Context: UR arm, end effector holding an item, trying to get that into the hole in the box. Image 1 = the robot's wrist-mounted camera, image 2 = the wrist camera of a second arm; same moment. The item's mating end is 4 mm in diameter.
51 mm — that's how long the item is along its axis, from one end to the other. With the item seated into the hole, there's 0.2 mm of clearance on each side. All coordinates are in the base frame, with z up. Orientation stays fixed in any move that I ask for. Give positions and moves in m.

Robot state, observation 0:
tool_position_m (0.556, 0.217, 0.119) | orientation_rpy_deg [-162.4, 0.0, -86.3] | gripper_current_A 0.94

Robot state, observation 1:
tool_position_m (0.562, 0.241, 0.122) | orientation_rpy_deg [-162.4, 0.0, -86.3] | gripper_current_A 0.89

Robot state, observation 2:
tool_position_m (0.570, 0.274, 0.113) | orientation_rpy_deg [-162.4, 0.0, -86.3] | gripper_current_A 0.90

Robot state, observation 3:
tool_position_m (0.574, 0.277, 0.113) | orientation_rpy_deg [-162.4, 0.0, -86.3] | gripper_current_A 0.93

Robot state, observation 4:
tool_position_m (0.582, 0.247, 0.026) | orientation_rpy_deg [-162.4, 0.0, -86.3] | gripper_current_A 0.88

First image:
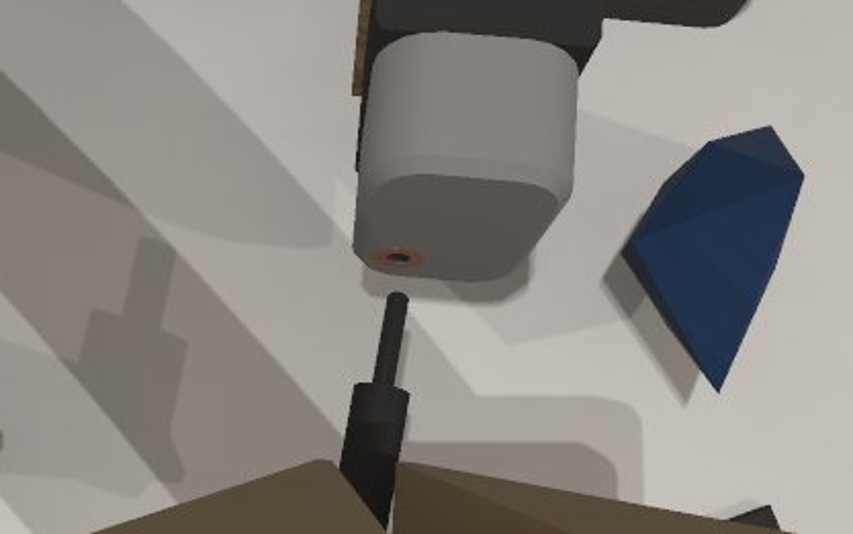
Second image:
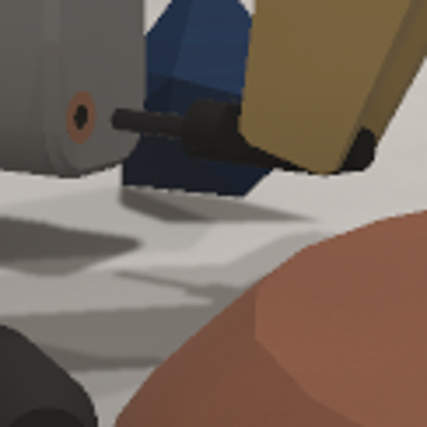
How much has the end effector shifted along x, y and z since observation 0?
(0.026, 0.030, -0.093)
